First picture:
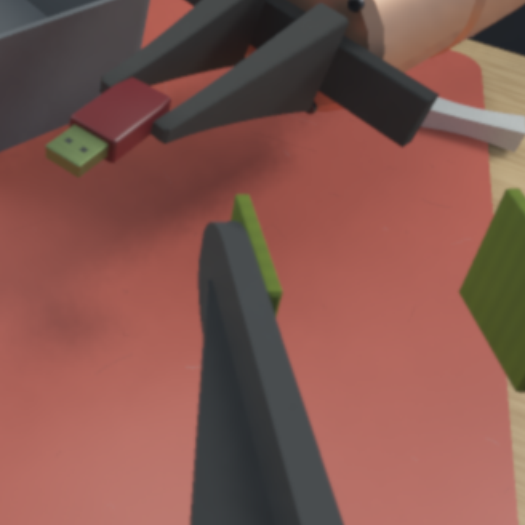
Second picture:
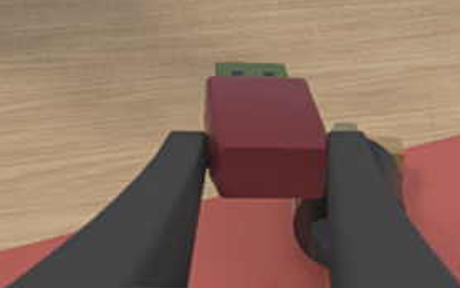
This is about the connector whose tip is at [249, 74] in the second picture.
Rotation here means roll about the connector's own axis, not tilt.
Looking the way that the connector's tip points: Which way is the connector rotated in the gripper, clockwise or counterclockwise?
Clockwise
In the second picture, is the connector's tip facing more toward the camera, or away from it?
Away
